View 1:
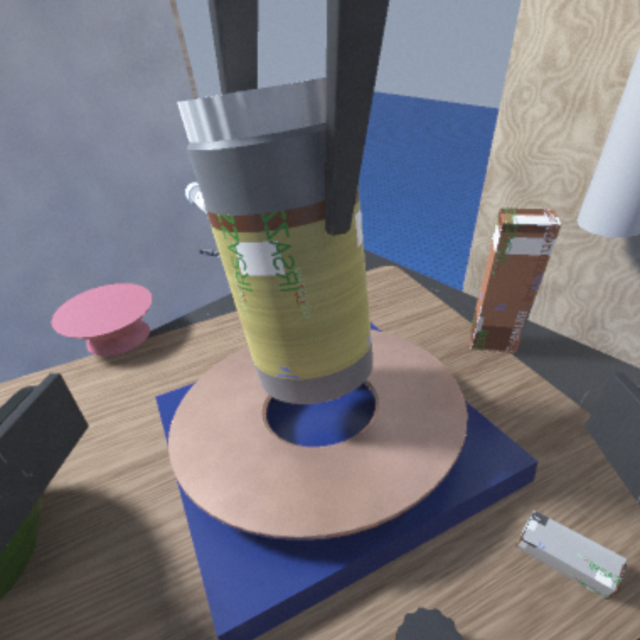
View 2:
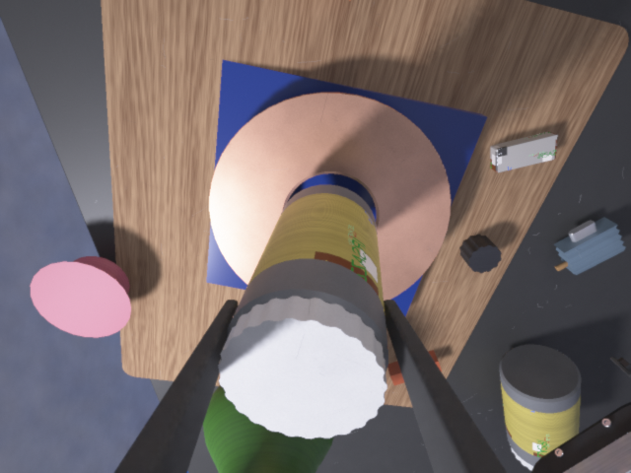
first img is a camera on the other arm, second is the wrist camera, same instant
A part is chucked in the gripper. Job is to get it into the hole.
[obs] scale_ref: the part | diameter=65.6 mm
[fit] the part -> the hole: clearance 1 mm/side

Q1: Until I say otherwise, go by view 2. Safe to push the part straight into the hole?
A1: Not yet. Swing the part's rear end 4 degrees right, pivoting on its leading end. Move the part 2.1 mm right and 2.3 mm away from the camera. Then slide it straight in.

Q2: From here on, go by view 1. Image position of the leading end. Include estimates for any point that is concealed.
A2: [316, 369]

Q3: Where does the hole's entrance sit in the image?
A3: [320, 403]

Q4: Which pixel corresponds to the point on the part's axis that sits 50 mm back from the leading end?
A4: [300, 287]

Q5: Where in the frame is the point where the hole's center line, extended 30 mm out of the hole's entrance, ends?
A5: [314, 364]

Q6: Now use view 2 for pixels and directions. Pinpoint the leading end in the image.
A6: [327, 229]

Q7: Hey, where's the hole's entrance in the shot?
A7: [330, 218]

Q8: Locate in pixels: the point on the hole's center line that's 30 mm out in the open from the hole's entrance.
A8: [330, 237]

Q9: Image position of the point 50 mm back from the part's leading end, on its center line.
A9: [320, 269]

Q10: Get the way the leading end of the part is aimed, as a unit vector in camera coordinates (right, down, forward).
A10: [0.12, -0.46, 0.88]

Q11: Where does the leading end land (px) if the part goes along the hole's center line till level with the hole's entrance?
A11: [327, 215]

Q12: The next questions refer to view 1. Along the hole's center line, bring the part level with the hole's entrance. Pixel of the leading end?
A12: [321, 400]
